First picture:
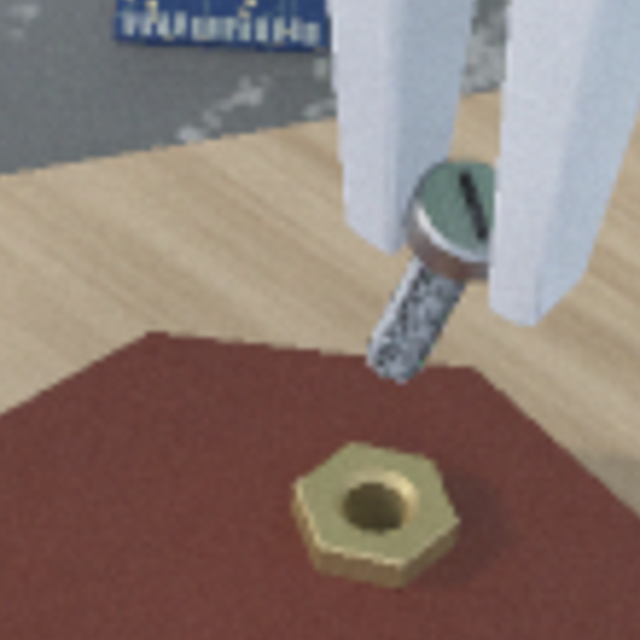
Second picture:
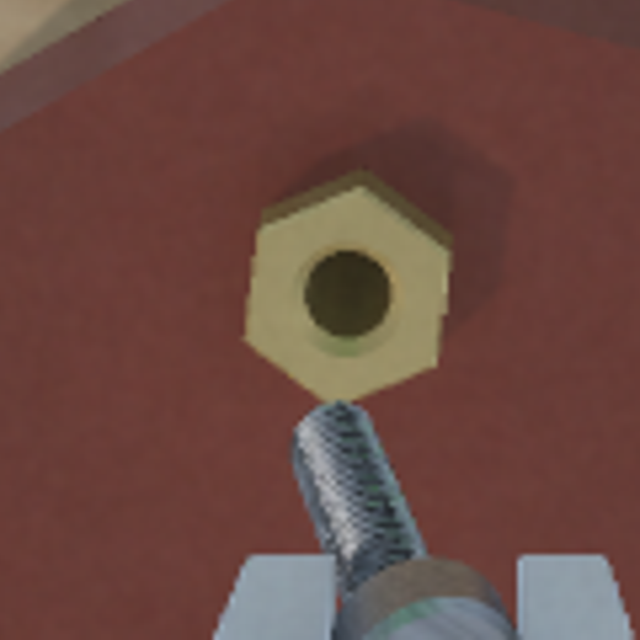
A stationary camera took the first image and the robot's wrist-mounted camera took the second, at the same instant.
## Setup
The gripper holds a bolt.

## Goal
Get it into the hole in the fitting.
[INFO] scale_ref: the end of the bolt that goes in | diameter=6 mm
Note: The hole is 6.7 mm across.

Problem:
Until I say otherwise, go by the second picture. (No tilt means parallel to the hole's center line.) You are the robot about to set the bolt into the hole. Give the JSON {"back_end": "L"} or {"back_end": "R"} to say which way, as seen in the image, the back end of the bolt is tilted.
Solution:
{"back_end": "R"}
